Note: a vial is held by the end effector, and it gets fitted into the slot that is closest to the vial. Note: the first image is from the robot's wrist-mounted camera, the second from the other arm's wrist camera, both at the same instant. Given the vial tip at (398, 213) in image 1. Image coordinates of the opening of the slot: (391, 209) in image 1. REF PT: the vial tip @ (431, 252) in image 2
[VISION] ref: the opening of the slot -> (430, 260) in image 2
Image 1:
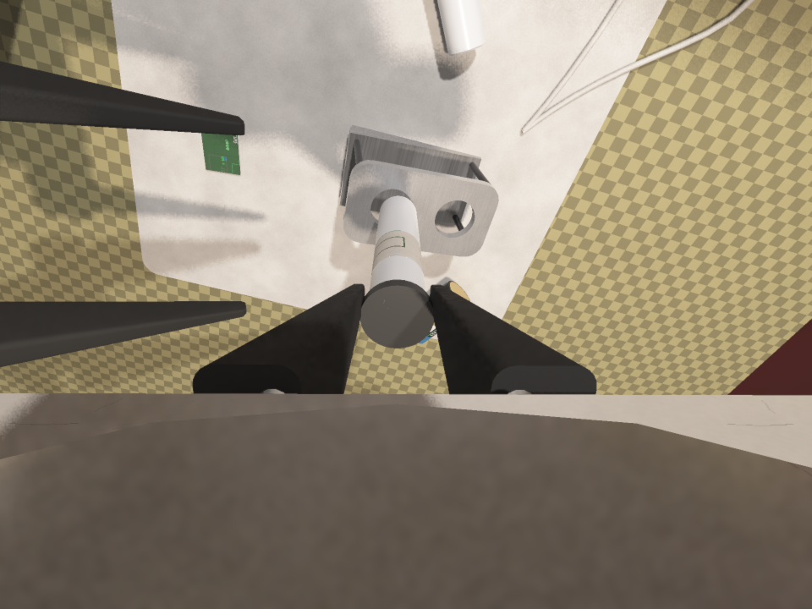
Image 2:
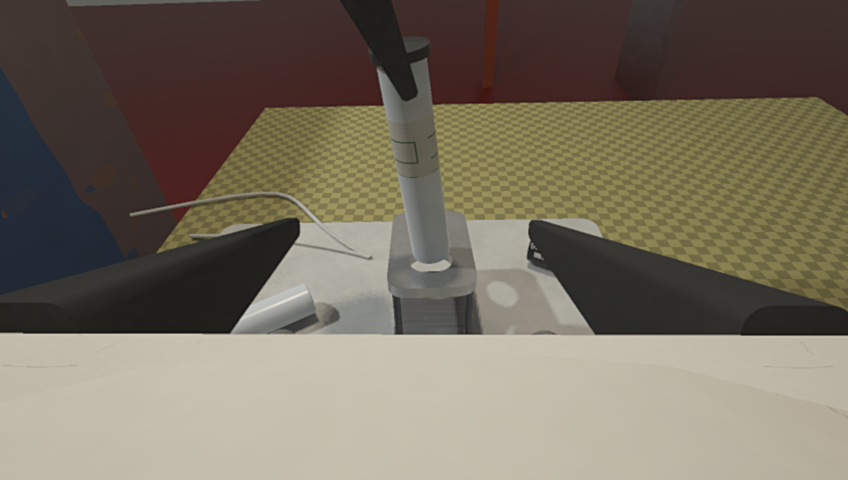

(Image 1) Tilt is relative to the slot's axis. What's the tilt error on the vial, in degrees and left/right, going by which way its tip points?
5° right
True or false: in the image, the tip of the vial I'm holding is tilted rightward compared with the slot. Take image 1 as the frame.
True
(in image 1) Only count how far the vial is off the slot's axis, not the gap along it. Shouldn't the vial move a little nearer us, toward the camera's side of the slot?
Yes
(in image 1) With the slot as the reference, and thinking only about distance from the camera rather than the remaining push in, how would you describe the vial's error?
Further from the camera than the target
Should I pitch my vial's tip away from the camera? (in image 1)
No.
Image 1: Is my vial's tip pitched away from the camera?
Yes.
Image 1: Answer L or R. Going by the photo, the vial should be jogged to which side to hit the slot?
L
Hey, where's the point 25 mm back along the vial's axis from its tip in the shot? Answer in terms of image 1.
(397, 226)
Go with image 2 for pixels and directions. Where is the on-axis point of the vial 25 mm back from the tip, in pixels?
(426, 222)
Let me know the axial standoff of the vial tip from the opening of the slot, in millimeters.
3 mm
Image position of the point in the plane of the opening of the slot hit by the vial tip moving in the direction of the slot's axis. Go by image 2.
(431, 256)
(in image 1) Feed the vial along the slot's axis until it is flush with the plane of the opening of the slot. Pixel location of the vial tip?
(397, 211)
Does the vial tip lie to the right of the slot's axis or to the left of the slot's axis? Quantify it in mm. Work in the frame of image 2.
Right, 1 mm
